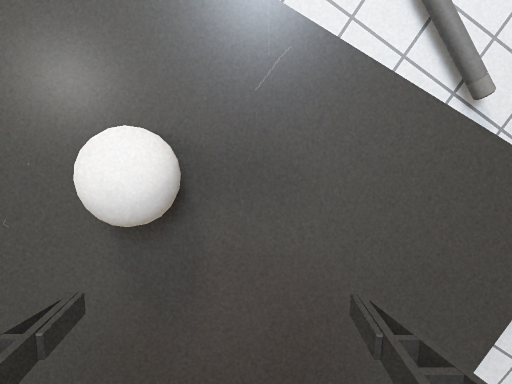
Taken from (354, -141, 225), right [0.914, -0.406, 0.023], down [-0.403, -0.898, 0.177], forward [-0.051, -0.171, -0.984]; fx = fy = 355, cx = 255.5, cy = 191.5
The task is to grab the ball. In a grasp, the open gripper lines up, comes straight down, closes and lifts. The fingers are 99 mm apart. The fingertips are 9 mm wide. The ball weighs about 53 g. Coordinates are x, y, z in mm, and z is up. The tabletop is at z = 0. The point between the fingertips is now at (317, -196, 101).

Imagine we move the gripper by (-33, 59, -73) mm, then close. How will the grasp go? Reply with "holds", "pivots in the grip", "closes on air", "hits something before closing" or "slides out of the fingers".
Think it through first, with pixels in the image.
Open fingertips: (39, 171) and (219, 173)
Their height above the table: 27 mm
Way in: clear.
The fingers overlap it by 28 mm from their tips.
Width at the pads: 55 mm
Once gripped, the pads press on it head-on.
Weight: about 53 g
Center of mass: (129, 176), 2 mm horizontally from the middle of where it's gripped
The pads can hold that.
Answer: holds
